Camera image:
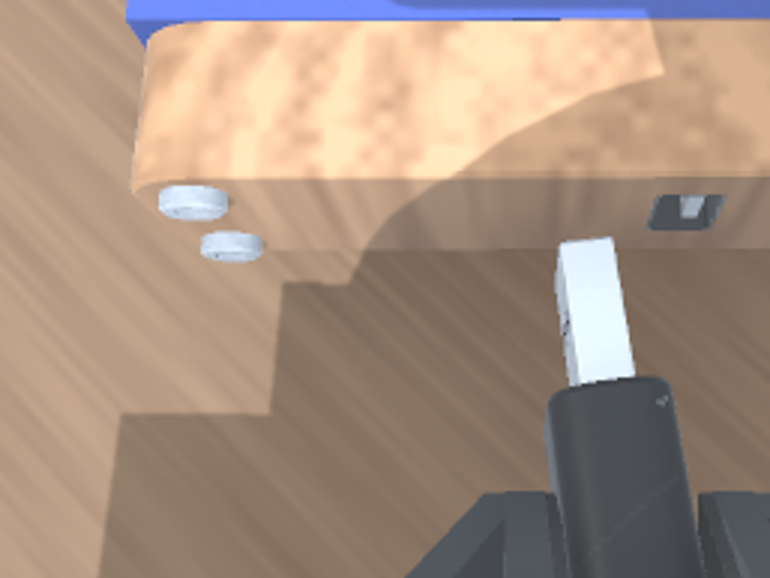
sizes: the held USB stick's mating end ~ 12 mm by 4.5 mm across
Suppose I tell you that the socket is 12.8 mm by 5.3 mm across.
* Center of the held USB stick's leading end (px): (582, 259)
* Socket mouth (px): (684, 213)
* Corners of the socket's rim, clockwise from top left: (660, 195), (723, 195), (707, 229), (648, 229)
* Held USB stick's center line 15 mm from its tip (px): (610, 440)
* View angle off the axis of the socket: 77°
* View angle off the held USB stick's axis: 74°
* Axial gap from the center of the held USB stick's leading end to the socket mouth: 4 mm
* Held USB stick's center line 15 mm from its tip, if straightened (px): (585, 444)
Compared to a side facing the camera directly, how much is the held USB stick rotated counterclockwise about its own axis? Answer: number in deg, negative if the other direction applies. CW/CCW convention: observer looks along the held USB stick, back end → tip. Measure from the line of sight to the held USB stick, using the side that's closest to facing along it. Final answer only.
-5
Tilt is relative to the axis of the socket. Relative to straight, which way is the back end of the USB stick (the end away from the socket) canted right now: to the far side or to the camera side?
Camera side
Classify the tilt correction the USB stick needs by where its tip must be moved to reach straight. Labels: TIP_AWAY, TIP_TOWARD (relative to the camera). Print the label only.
TIP_TOWARD
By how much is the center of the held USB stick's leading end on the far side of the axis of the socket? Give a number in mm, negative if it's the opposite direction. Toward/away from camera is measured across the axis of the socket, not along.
1
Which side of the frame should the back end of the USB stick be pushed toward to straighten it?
Left
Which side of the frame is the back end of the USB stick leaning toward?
Right
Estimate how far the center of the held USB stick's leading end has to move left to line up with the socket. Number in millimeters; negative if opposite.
-9
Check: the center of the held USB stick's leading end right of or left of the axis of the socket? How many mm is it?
9 mm left
